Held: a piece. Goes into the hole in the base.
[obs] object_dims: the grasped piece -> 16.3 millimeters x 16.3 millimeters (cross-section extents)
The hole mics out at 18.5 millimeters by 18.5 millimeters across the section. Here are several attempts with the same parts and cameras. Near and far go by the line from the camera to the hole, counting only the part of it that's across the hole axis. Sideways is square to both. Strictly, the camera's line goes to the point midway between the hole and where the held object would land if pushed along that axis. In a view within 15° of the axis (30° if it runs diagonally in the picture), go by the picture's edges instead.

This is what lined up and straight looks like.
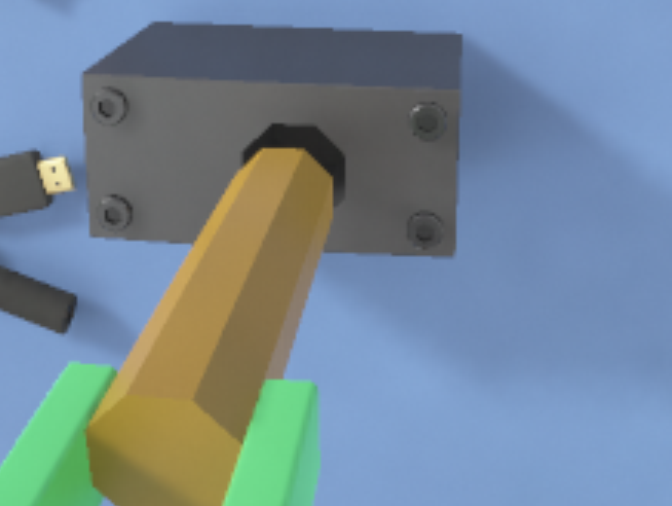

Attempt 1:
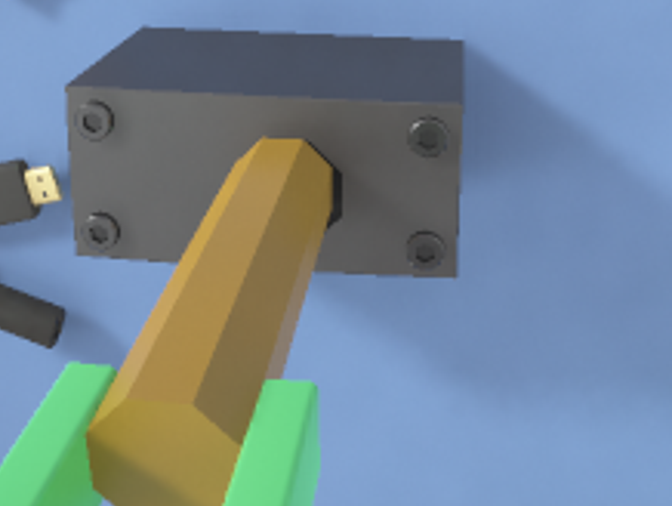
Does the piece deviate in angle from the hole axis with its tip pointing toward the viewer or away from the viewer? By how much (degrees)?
toward, 1°
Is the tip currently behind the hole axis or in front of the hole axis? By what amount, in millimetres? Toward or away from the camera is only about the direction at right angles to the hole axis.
in front, 1.2 mm
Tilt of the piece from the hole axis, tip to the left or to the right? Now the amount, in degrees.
0°
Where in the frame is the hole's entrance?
(287, 192)
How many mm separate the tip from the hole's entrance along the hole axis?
0.9 mm

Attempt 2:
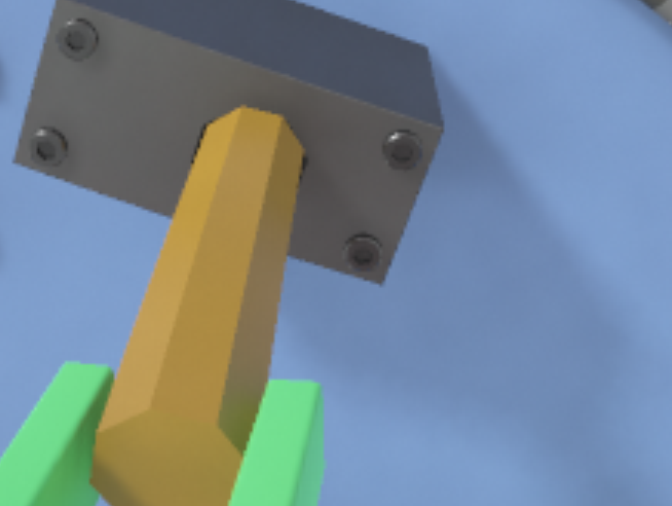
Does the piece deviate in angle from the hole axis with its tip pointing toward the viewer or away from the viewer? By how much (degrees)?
toward, 2°
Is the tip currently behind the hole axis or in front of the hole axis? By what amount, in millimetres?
in front, 1.9 mm
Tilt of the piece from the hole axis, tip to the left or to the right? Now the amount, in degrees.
right, 1°
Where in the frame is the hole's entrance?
(248, 162)
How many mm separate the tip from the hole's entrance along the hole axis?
1.1 mm

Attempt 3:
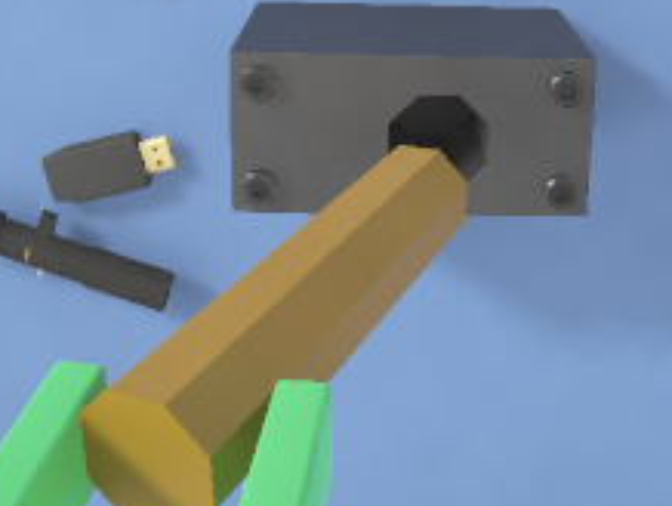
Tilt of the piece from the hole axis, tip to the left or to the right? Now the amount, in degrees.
right, 21°
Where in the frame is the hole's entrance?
(438, 143)
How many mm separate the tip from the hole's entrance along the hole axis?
26.9 mm

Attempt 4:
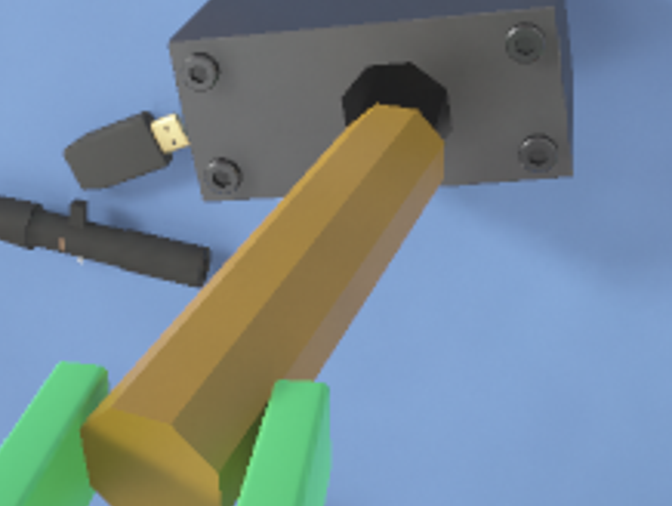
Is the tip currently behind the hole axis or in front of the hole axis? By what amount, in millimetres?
behind, 1.0 mm
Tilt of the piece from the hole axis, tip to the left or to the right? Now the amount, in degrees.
right, 9°
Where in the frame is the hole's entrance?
(396, 114)
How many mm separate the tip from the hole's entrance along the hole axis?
12.4 mm

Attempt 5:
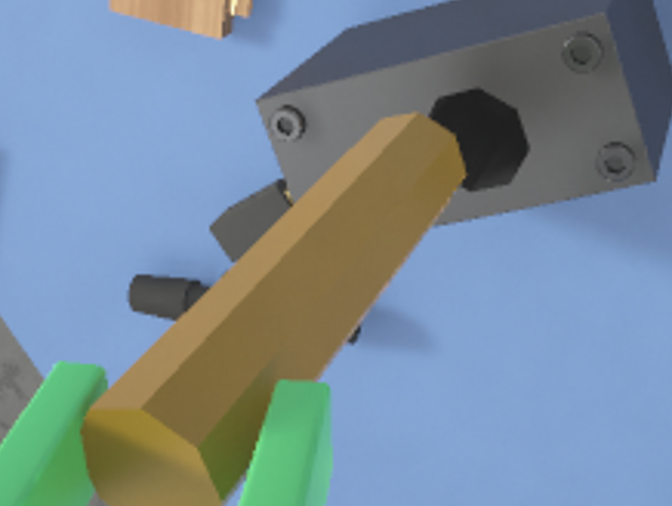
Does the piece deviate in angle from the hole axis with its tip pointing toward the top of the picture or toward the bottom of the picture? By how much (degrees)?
up, 1°
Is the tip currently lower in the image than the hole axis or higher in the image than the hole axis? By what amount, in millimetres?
higher, 2.8 mm
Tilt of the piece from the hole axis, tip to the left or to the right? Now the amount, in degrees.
right, 2°
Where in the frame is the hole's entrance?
(474, 141)
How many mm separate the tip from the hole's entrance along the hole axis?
17.8 mm

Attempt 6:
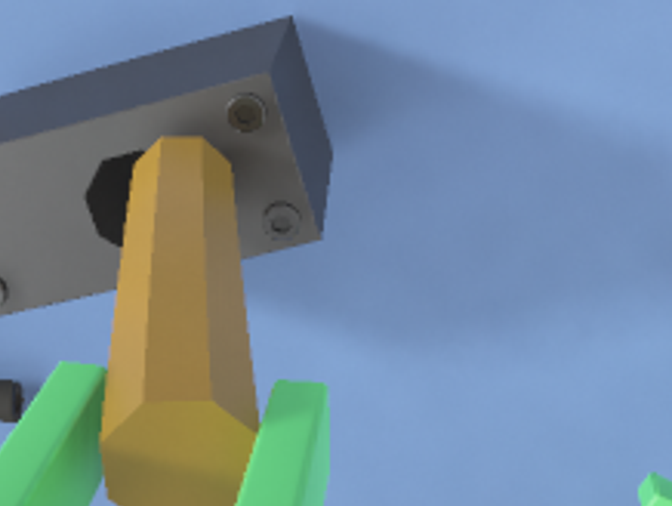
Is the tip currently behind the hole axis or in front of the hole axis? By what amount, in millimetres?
in front, 9.1 mm
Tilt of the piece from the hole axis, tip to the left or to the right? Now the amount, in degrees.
left, 8°
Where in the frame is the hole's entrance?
(139, 204)
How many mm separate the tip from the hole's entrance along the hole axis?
4.2 mm
